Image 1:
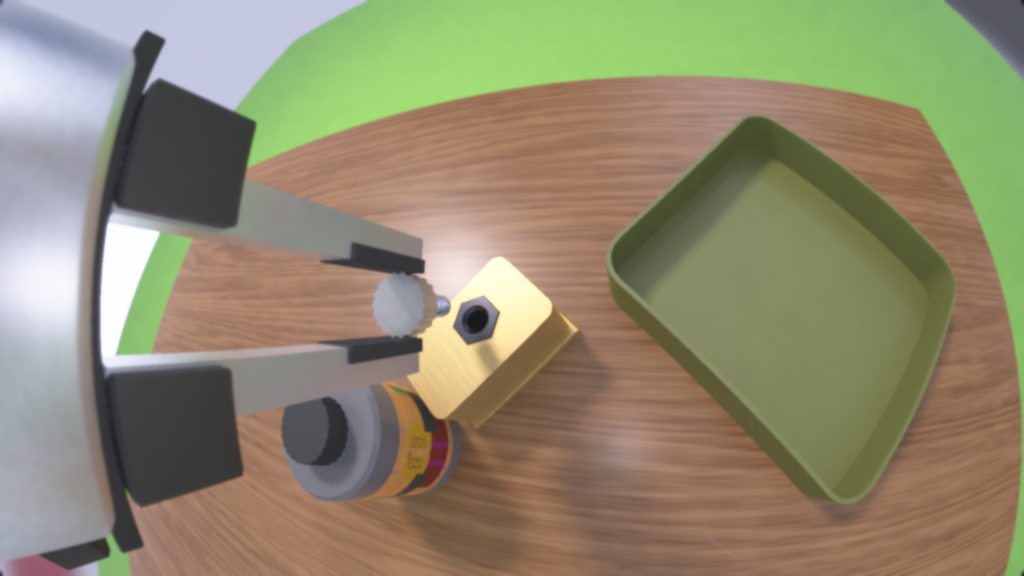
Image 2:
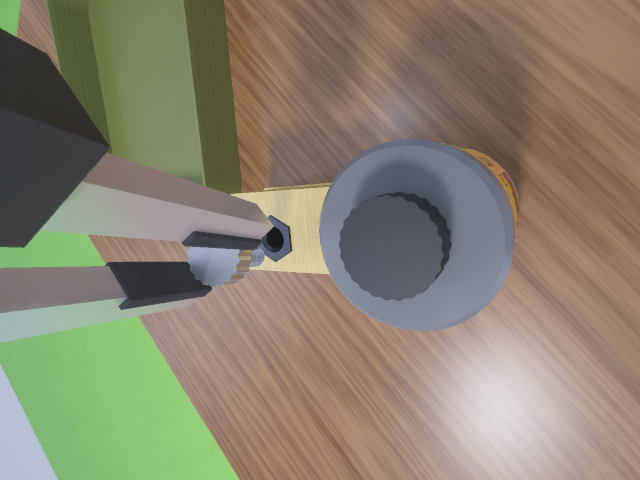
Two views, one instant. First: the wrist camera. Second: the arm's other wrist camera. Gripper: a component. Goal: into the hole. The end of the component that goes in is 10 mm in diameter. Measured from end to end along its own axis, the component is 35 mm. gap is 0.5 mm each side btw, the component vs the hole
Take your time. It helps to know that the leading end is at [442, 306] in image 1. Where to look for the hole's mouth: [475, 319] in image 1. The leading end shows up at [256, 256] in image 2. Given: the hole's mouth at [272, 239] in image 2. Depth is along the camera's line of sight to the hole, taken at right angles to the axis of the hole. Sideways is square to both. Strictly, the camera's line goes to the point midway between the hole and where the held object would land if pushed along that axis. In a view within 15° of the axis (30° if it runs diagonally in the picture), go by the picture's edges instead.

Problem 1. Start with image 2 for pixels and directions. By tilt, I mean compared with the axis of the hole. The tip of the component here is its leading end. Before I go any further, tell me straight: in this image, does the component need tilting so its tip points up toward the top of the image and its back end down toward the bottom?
Yes
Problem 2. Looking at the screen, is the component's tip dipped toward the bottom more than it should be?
Yes
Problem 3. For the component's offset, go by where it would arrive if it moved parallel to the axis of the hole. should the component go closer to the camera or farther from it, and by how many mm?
farther from the camera, 2.9 mm
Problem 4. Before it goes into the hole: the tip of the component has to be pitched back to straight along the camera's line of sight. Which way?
Toward the lens
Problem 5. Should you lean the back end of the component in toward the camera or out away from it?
away
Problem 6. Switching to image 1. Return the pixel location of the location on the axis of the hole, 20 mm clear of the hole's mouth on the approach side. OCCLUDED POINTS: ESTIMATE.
[455, 306]
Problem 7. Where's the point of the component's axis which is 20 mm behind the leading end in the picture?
[418, 305]
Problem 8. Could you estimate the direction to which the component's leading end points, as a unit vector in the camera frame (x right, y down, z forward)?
[0.30, 0.06, 0.95]
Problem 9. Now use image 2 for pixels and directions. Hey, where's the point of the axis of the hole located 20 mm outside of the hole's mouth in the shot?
[249, 247]
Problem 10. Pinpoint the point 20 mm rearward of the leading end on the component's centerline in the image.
[233, 256]
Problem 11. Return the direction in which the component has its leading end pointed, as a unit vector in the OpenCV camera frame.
[0.30, 0.06, 0.95]
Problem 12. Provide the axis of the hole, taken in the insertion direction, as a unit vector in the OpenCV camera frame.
[0.45, -0.20, 0.87]
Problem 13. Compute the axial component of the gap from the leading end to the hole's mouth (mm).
21.0 mm
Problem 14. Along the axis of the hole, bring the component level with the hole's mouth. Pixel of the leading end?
[279, 247]
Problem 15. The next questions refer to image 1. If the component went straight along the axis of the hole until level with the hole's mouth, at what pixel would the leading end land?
[463, 319]
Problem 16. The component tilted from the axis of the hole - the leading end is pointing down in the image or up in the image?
Up
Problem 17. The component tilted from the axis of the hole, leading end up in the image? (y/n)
Yes
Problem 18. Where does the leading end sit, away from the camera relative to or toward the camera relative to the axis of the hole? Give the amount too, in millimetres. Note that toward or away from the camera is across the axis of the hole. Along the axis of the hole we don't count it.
Away, 5.5 mm
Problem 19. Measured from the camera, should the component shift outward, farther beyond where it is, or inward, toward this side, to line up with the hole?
Inward
